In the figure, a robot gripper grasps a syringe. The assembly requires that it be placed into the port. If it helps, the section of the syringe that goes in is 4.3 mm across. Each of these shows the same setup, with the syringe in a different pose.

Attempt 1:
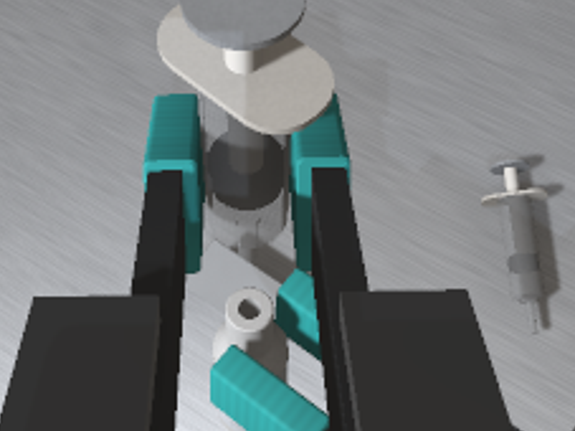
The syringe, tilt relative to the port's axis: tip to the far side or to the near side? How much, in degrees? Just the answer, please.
0°

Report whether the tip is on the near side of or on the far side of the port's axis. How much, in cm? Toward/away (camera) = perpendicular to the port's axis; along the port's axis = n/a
0.00 cm
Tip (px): (248, 254)
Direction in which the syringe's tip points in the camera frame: [0.04, 0.55, 0.83]
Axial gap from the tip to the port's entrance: 2.46 cm

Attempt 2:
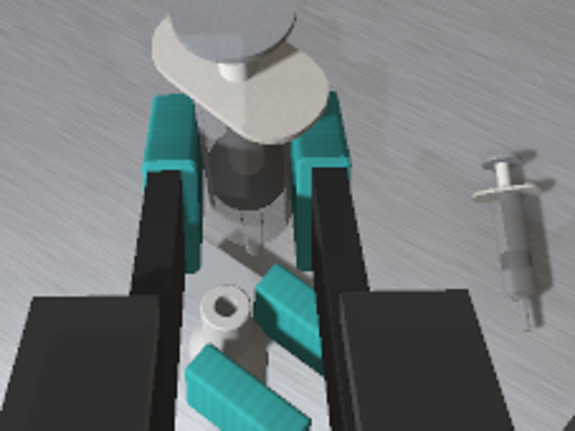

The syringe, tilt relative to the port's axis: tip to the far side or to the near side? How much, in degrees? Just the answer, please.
3° to the far side

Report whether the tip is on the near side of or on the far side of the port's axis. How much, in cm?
0.53 cm to the far side
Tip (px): (255, 248)
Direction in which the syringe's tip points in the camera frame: [0.07, 0.51, 0.86]
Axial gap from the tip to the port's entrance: 1.51 cm

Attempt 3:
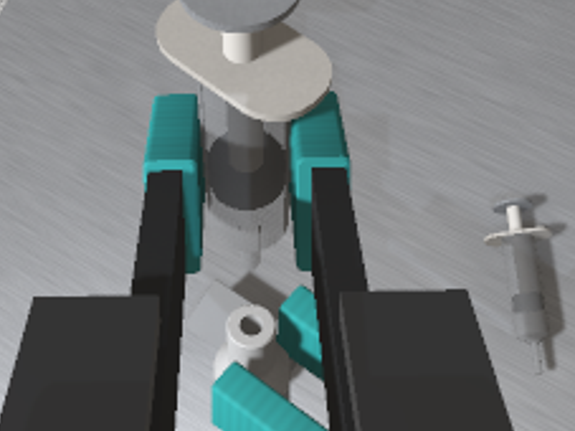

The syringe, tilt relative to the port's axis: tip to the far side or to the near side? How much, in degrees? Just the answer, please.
1° to the near side

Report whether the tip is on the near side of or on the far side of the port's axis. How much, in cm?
0.14 cm to the far side
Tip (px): (250, 263)
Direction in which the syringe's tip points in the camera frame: [0.04, 0.60, 0.80]
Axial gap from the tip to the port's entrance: 2.34 cm

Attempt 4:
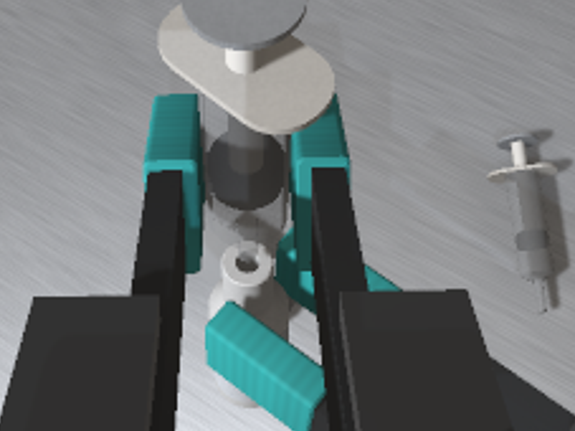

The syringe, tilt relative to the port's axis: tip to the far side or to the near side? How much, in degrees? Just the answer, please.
0°

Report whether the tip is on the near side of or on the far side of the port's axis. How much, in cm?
0.02 cm to the near side
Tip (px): (247, 254)
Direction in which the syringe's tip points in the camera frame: [0.03, 0.55, 0.83]
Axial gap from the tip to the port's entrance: 0.36 cm

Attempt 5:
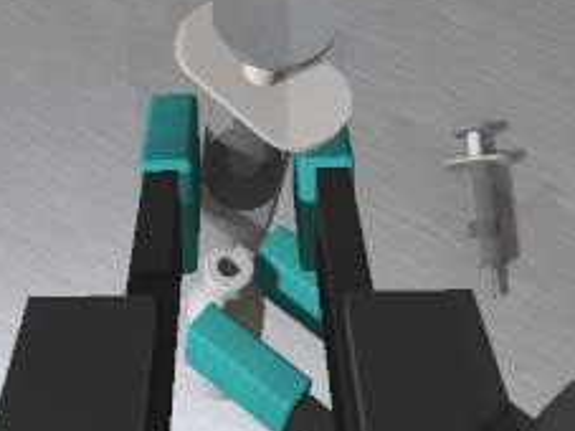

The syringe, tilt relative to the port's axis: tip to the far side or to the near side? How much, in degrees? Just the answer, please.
2° to the far side

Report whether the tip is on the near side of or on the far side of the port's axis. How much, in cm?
0.07 cm to the near side
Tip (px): (226, 244)
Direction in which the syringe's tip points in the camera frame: [-0.08, 0.49, 0.87]
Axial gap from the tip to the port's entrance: 1.12 cm

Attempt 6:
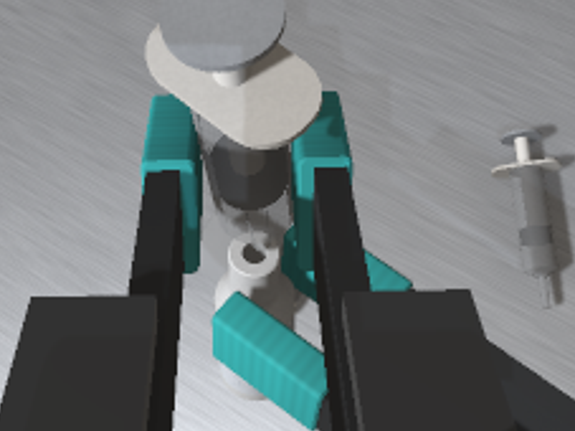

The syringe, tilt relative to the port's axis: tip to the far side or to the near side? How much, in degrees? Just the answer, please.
4° to the far side

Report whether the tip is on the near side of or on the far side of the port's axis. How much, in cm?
0.12 cm to the far side
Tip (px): (262, 244)
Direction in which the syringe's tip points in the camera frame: [0.11, 0.49, 0.87]
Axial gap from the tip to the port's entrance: 0.15 cm

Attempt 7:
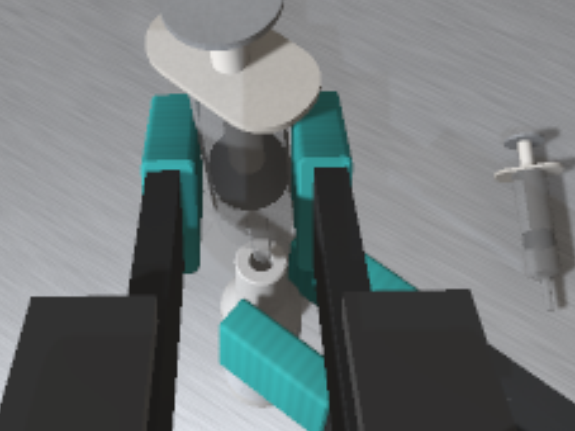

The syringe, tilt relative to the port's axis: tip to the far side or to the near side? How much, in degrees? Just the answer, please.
0°

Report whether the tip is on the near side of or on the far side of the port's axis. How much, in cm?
0.00 cm
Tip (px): (262, 254)
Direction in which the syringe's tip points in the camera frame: [0.11, 0.55, 0.83]
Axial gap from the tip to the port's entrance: 0.25 cm

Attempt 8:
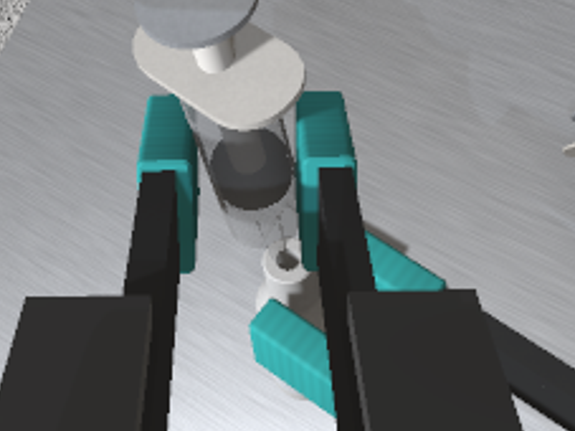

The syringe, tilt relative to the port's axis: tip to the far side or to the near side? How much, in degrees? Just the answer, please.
2° to the near side

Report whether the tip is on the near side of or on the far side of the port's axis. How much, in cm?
0.22 cm to the near side
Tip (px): (279, 255)
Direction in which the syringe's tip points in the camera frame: [0.20, 0.56, 0.81]
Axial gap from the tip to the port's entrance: 0.67 cm
